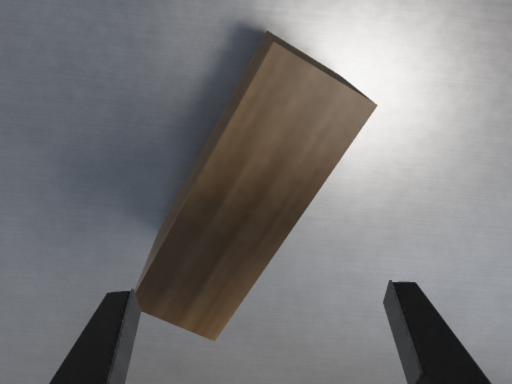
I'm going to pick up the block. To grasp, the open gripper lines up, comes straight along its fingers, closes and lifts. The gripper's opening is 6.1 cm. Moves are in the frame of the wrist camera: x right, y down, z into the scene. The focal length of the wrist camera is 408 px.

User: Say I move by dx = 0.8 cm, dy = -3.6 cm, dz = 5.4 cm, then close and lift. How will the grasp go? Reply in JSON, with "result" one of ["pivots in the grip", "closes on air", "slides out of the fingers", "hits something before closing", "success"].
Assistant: {"result": "hits something before closing"}
